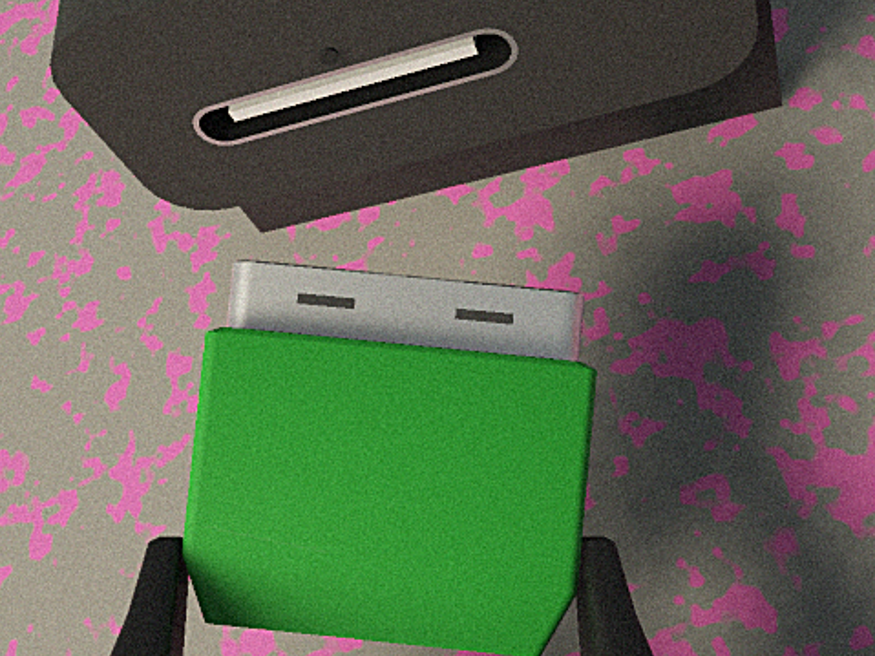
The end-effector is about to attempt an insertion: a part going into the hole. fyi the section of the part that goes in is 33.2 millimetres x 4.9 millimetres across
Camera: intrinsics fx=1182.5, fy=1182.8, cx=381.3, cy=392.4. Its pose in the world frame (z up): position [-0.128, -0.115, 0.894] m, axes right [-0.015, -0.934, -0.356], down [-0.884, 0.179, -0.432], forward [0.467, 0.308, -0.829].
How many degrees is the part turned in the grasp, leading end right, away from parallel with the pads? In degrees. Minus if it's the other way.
+6
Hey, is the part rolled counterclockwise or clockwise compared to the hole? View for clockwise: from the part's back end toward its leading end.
Clockwise
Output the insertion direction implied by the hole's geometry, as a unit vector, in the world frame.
[1.00, 0.00, 0.00]
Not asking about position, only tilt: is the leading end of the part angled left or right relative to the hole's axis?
Right
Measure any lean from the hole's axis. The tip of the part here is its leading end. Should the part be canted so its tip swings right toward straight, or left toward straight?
Left
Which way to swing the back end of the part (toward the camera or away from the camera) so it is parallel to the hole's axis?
Toward
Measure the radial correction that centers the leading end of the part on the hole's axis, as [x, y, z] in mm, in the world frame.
[0.0, 4.2, 4.2]
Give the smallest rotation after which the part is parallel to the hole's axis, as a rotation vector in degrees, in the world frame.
[0, 21, 15]
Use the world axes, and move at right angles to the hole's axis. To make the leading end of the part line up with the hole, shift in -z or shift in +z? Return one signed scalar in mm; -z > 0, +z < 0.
-4.2
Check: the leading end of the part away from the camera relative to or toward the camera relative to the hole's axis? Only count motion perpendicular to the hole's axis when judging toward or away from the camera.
Away
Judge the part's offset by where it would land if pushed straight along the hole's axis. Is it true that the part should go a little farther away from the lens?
No
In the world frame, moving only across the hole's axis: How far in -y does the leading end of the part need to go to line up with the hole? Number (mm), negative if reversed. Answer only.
-4.2
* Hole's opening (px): [349, 90]
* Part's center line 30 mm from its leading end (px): [376, 597]
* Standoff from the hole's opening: 21.1 mm
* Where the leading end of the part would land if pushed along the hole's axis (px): [403, 106]
